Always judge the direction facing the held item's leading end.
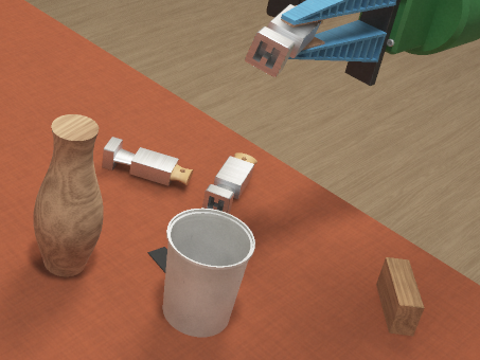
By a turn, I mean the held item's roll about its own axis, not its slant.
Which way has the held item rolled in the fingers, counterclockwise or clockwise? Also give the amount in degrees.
Clockwise, 11°
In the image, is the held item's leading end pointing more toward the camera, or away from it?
Toward
